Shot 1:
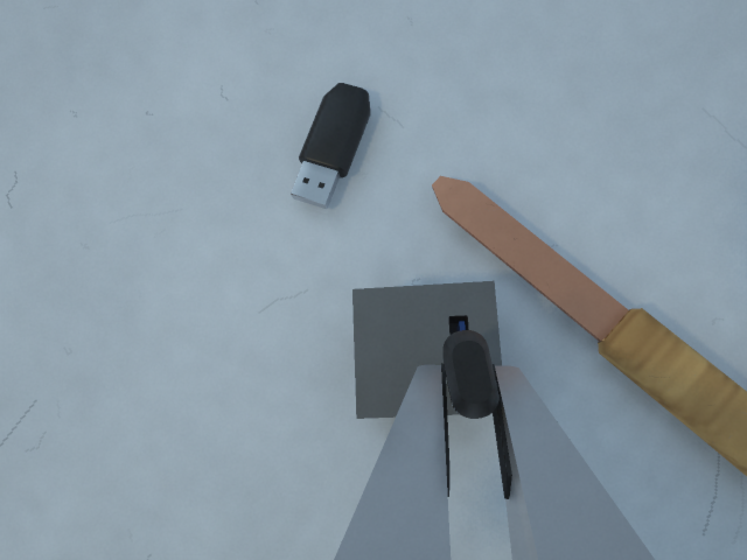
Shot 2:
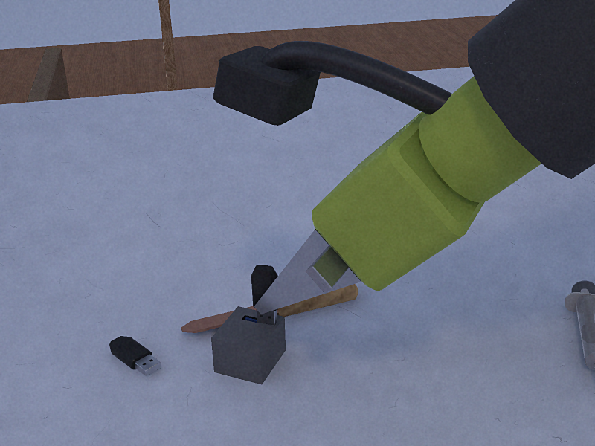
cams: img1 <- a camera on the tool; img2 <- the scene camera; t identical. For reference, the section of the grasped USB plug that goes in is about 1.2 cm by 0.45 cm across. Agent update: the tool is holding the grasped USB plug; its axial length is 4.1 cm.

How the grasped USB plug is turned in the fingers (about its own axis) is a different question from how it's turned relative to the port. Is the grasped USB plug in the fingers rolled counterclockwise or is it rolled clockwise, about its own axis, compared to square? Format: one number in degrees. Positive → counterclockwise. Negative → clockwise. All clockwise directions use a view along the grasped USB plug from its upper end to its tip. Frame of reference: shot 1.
11
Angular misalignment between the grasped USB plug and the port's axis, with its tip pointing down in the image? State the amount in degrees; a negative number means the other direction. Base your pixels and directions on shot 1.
-1
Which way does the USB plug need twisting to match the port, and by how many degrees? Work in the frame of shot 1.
Clockwise, 7°
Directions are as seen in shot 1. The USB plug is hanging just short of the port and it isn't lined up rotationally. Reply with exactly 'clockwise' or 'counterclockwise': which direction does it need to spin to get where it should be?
clockwise
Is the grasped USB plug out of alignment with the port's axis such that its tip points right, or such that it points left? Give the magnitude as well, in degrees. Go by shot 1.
2° right
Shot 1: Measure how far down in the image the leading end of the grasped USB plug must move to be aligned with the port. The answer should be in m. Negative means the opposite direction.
-0.011
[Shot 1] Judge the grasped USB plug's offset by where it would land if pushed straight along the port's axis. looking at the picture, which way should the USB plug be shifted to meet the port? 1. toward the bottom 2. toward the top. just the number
2
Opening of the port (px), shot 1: (459, 339)
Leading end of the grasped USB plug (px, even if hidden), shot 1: (464, 381)
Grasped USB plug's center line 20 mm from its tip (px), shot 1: (467, 377)
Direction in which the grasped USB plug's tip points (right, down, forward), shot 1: [0.13, 0.21, 0.97]
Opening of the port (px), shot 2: (251, 319)
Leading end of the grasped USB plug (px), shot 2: (267, 322)
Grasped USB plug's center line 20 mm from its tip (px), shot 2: (265, 296)
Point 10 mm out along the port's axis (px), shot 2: (251, 306)
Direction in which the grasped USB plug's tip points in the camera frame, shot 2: [0.02, 0.87, 0.50]
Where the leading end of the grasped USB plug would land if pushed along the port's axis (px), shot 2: (267, 322)
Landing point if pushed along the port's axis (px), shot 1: (464, 381)
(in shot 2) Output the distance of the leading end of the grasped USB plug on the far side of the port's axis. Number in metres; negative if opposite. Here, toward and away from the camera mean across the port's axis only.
-0.004
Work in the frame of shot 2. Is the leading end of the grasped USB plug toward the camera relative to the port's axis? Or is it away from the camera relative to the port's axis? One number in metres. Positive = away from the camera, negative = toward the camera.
-0.004
